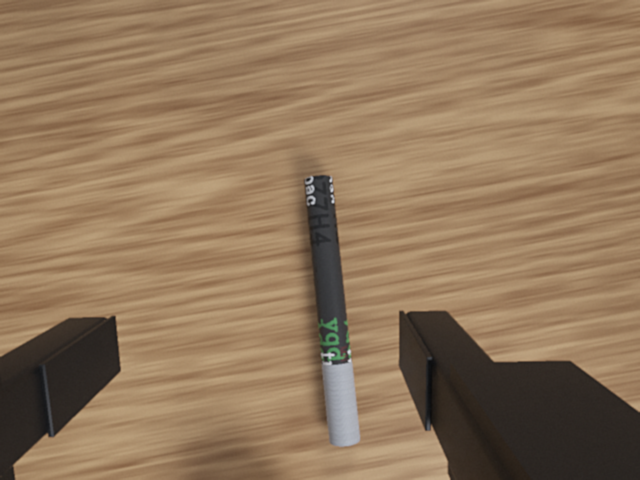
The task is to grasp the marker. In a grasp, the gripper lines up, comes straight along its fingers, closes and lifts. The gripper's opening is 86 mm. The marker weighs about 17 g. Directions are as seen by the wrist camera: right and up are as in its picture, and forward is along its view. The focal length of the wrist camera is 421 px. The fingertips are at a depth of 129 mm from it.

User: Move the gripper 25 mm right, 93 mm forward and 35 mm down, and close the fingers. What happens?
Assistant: It's held firmly, and lifts cleanly.

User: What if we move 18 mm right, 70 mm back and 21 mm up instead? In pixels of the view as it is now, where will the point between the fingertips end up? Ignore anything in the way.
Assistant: (311, 311)

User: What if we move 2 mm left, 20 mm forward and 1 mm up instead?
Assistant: (262, 324)
